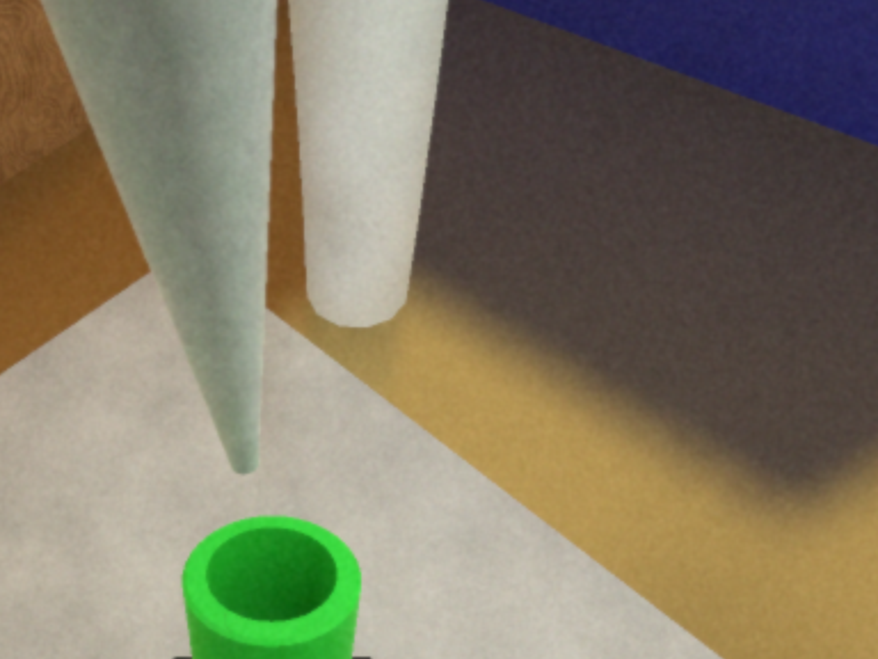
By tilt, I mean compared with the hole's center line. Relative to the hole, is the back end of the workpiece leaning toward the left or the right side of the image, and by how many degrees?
Toward the left side, 5.3 degrees
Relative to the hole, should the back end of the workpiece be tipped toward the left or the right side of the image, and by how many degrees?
Toward the right side, 5.3 degrees
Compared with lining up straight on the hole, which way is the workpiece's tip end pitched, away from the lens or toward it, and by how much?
Away from the lens, 10.4°
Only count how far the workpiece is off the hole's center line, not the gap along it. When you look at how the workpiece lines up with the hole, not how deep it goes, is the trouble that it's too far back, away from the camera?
Yes
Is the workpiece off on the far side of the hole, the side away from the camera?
Yes
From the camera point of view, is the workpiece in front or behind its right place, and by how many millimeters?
Behind, 1.2 mm
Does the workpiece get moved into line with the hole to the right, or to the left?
right
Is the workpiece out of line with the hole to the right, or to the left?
left
